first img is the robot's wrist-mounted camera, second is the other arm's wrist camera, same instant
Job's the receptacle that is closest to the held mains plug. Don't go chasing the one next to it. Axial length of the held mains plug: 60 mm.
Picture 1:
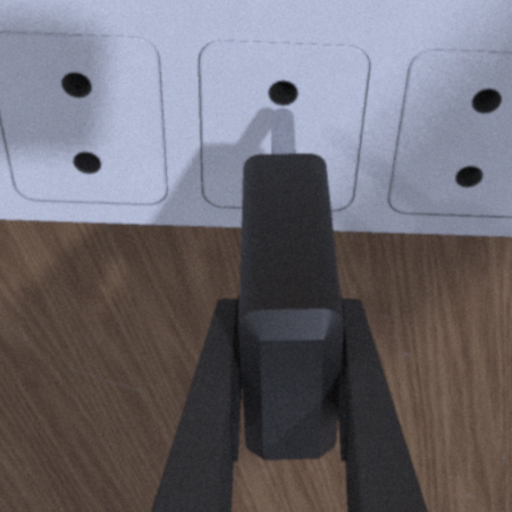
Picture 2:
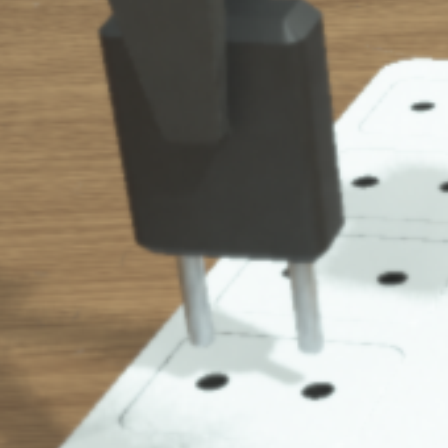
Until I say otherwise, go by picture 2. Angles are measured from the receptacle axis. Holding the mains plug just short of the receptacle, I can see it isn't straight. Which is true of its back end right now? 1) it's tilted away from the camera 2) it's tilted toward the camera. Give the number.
2
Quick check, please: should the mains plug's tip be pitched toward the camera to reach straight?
Yes
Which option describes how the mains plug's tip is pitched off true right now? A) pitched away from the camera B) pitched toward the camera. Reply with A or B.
A
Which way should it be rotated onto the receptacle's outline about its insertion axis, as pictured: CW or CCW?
CW
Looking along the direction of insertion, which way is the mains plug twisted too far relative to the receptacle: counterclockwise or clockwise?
counterclockwise
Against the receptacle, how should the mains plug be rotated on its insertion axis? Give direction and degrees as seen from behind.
Clockwise 2.7°
